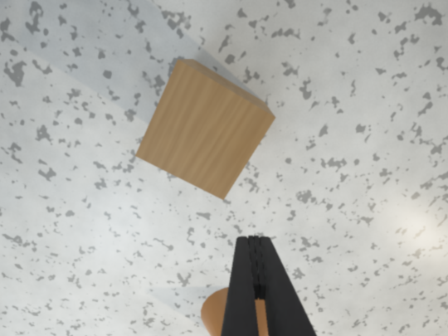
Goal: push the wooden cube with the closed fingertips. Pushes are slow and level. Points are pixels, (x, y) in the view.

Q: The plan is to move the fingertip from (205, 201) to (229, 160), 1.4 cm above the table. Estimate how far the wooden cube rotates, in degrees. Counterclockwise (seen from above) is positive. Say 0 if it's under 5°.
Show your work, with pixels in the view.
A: In the view, it goes mostly up.
The center of mass is at (207, 125). Projected to the push's height, it's at (209, 120).
The push's line passes right of the center of mass.
Pushing up, right of the center of mass, turns it counterclockwise.
Answer: 23
